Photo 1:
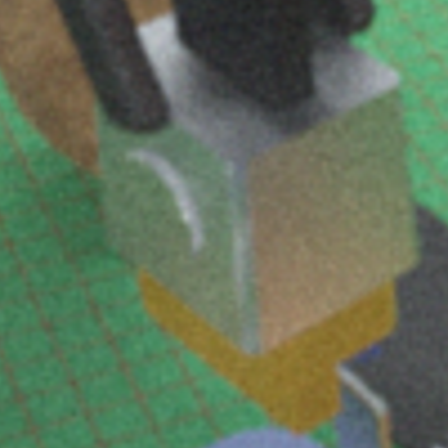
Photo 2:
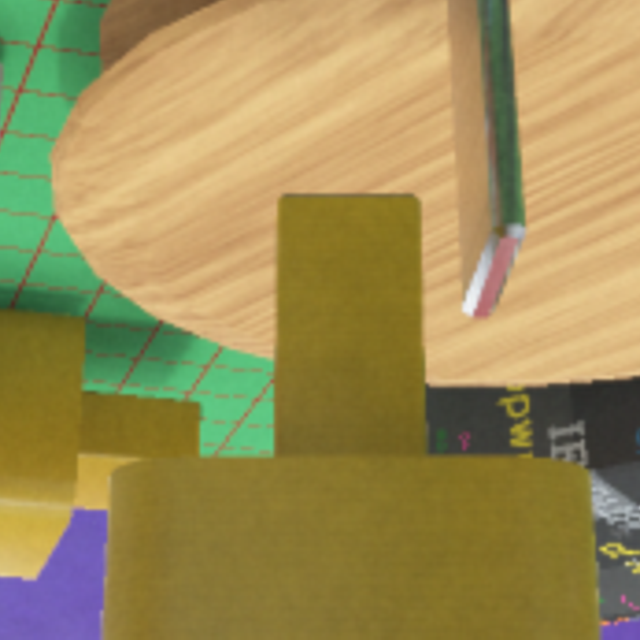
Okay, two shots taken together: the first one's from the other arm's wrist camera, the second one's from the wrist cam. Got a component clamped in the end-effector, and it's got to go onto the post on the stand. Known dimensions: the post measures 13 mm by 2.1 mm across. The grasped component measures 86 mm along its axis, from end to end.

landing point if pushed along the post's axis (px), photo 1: [279, 395]
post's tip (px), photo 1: [357, 386]
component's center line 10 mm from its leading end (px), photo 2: [349, 425]
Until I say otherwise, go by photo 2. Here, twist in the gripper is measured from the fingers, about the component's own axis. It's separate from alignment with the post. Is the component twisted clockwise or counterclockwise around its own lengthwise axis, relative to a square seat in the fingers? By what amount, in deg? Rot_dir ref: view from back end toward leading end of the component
0°
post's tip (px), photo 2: [494, 279]
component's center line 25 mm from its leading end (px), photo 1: [265, 258]
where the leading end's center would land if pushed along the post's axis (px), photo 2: [348, 236]
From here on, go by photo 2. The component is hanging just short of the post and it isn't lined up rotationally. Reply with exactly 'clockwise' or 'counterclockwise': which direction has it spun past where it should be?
counterclockwise
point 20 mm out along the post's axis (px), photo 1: [345, 276]
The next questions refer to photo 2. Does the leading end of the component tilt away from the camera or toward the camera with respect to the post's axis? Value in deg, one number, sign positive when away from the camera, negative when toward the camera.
-5
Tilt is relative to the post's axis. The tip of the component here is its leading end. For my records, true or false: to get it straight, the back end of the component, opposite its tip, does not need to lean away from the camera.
True
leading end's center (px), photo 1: [278, 390]
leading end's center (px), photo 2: [349, 251]
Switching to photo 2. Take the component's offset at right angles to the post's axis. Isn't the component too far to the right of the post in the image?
No
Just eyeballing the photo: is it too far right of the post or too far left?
It's too far left.
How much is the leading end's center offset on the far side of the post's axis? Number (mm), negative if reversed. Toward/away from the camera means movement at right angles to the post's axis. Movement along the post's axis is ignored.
-6.7
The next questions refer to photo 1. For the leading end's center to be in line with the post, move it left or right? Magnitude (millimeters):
10.9 mm right
